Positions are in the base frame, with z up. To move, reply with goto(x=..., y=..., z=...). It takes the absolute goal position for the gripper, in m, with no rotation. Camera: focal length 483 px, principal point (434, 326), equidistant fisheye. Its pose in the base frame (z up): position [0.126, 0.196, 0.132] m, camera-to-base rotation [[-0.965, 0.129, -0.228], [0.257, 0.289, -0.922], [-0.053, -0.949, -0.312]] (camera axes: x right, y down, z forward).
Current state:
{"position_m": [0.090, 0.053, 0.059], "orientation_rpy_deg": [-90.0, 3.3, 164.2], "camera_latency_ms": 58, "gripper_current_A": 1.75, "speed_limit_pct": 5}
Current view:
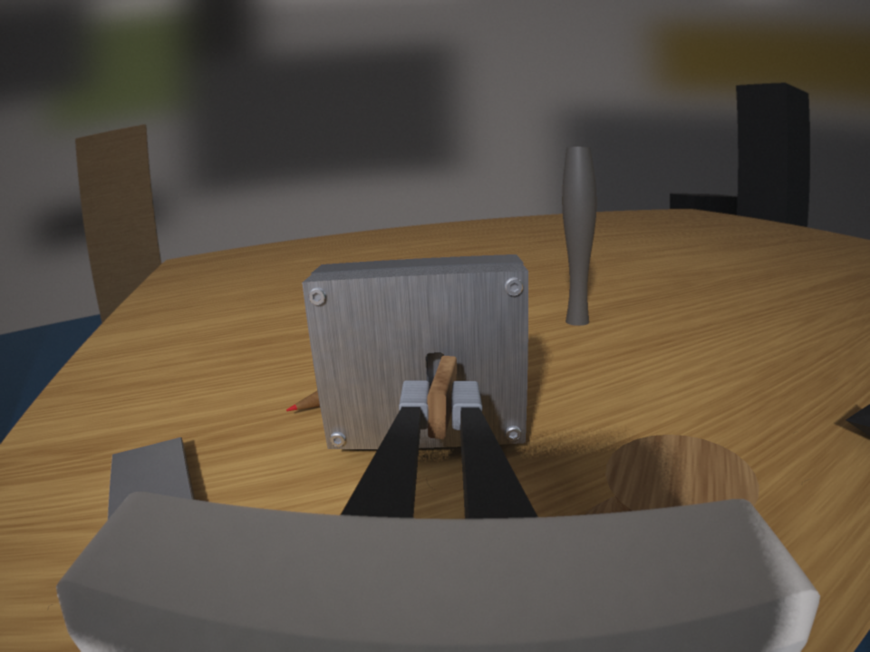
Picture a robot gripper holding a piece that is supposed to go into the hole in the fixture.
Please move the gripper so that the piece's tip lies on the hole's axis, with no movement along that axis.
goto(x=0.095, y=0.052, z=0.056)
